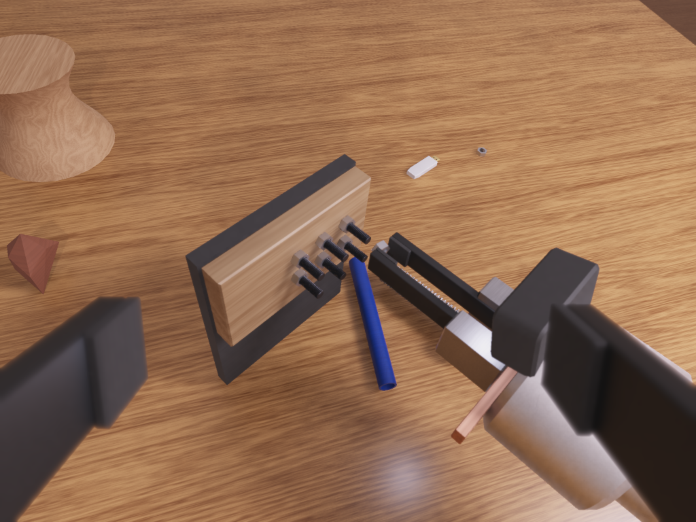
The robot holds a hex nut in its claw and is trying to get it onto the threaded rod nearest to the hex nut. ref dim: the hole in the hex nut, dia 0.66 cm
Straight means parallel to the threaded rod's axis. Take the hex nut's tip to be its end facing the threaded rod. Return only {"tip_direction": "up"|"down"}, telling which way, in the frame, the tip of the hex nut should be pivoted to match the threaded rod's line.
{"tip_direction": "down"}
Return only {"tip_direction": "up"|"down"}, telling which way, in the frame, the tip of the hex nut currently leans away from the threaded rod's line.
{"tip_direction": "up"}
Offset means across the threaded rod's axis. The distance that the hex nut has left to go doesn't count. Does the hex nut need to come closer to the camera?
No.
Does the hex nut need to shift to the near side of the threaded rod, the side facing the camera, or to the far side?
far
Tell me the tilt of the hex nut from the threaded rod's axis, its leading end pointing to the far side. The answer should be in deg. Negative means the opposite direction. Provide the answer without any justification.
2
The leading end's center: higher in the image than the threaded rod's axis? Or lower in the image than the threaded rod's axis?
higher
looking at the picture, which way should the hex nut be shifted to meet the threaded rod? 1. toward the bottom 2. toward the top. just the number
1
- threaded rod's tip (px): (368, 240)
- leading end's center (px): (378, 246)
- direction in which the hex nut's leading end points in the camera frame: [-0.57, -0.73, 0.38]
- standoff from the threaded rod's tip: 8.3 mm
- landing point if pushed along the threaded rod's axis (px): (368, 238)
